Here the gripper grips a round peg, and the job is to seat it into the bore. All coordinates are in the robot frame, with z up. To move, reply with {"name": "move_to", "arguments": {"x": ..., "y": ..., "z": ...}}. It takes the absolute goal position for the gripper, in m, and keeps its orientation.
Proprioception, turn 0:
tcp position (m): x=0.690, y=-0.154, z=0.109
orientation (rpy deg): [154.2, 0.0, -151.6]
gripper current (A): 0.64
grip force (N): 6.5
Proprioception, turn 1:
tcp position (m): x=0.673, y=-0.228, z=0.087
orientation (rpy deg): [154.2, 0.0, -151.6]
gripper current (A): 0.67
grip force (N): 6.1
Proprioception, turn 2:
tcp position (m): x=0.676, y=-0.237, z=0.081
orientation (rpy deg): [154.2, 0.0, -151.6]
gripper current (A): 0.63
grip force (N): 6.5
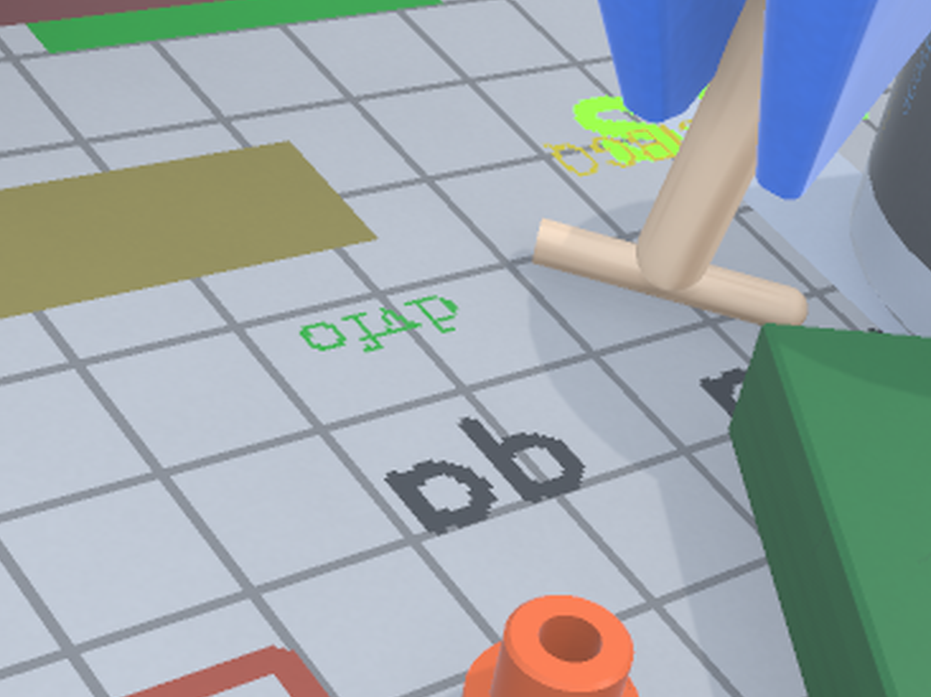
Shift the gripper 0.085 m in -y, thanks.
{"name": "move_to", "arguments": {"x": 0.676, "y": -0.322, "z": 0.081}}
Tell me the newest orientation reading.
[154.2, 0.0, -151.6]
